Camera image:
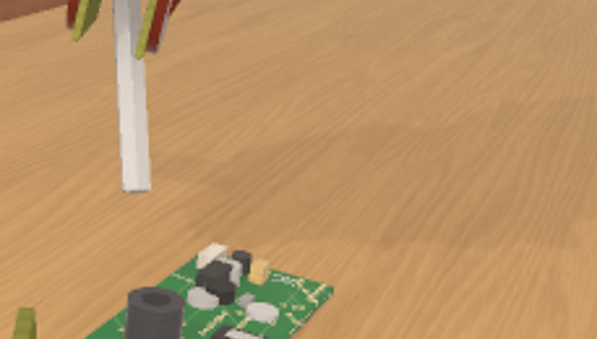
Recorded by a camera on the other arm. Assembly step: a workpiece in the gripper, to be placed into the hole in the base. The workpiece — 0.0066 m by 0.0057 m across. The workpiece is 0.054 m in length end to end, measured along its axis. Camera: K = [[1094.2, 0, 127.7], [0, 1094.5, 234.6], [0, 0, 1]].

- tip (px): x=136, y=192
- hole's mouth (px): x=156, y=299
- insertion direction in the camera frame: [-0.09, 0.92, 0.38]
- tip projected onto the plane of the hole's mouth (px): x=129, y=260
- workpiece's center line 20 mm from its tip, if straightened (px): x=145, y=99
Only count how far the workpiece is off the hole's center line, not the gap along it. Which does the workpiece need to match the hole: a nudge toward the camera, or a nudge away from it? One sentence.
It needs a nudge toward the camera.
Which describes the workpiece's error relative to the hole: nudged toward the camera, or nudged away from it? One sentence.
It's nudged away from the camera.
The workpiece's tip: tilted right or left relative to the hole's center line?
right
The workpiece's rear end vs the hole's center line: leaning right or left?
left
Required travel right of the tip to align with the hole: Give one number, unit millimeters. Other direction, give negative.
6.3
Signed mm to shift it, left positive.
-6.3 mm
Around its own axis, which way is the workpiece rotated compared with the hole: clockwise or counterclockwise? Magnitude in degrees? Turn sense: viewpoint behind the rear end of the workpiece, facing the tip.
Hard to tell from this view: probably between 11.0 degrees clockwise and 28.0 degrees counterclockwise. A closer look or another angle would help.
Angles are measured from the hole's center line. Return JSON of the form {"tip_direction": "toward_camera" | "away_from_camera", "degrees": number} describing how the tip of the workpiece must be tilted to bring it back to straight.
{"tip_direction": "away_from_camera", "degrees": 27.4}
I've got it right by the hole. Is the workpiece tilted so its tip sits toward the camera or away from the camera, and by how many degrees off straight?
Tip toward the camera, 27.4°
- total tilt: 28.7 degrees
